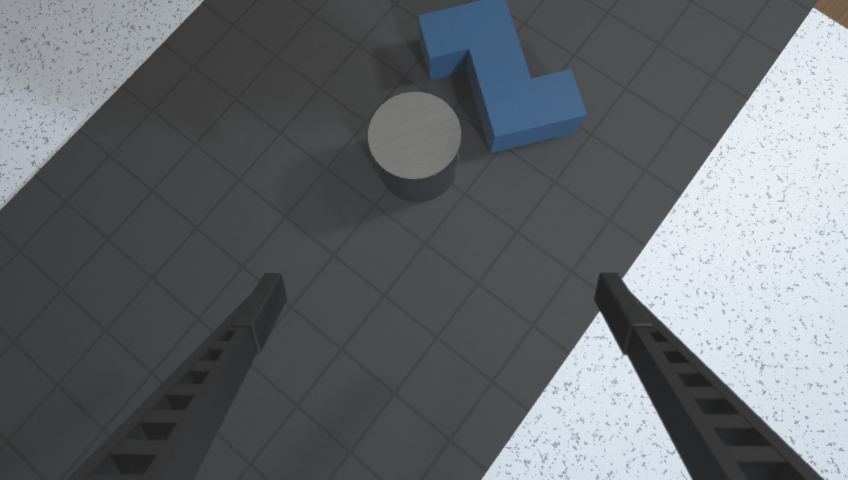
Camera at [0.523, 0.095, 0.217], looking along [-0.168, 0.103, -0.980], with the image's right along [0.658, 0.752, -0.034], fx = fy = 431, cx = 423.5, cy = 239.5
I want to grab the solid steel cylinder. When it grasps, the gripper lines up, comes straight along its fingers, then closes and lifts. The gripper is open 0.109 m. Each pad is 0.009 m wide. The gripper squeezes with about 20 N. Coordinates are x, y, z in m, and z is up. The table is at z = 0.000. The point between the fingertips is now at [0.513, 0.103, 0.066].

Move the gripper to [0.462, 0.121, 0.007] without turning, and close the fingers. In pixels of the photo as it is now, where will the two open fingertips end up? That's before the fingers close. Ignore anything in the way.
[291, 200] and [505, 198]

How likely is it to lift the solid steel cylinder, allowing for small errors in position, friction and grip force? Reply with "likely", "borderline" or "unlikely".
unlikely

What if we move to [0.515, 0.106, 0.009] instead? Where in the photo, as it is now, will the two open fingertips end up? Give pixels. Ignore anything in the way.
[332, 296] and [559, 296]

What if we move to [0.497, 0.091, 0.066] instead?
[231, 277] and [538, 276]

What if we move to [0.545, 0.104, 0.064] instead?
[343, 357] and [663, 358]

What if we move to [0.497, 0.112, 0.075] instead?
[268, 232] and [590, 230]
